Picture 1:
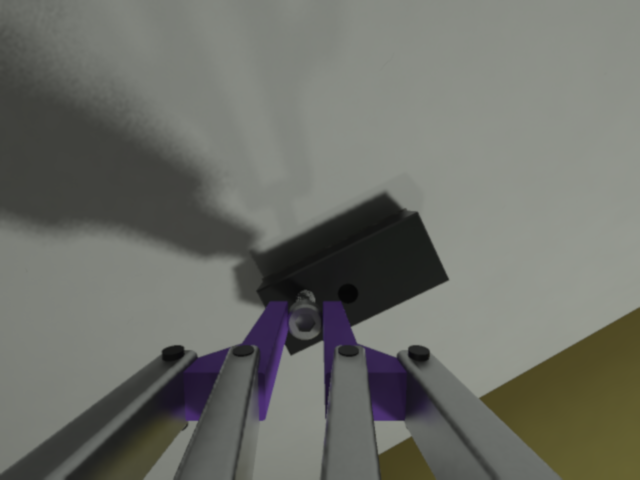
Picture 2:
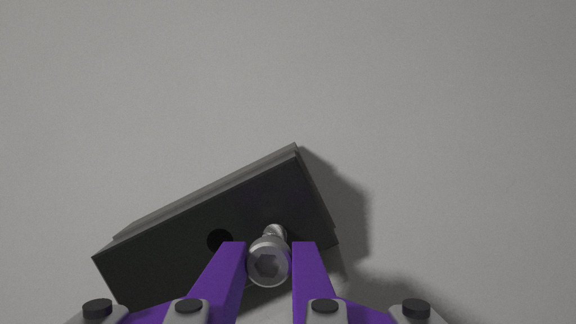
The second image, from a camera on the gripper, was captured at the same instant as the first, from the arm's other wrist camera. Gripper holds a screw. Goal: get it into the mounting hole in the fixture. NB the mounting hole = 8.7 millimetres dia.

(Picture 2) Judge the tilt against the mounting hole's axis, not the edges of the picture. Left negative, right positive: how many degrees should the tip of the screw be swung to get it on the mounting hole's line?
-2°

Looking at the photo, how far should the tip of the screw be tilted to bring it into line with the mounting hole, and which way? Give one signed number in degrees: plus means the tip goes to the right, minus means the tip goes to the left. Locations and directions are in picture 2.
-2°

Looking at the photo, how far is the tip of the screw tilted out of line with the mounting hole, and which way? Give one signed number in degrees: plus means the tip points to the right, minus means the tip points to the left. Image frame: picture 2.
2°

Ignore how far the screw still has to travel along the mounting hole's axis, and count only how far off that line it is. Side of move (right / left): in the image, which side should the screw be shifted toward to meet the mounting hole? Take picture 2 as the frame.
Left

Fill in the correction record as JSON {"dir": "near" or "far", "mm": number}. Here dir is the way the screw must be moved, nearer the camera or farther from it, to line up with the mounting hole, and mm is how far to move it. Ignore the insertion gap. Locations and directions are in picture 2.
{"dir": "far", "mm": 8}
